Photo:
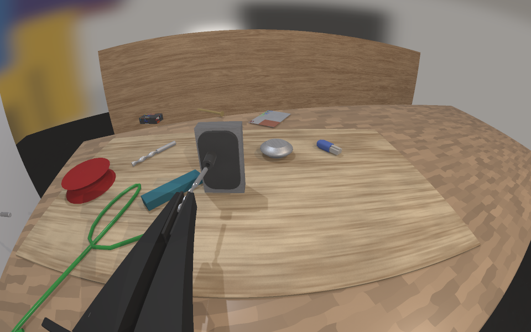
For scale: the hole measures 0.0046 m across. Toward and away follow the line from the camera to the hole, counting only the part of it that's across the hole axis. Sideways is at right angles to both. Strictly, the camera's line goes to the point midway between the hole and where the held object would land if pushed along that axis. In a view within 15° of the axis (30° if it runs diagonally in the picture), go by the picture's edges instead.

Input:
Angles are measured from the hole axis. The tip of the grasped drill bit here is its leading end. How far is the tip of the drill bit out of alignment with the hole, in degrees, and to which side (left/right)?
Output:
7 degrees, right
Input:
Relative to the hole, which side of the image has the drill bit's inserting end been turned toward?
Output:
Right
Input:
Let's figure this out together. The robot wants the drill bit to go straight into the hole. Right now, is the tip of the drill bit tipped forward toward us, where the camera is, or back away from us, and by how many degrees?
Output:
Back away from us, 3 degrees.
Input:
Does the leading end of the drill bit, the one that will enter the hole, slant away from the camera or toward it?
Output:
away
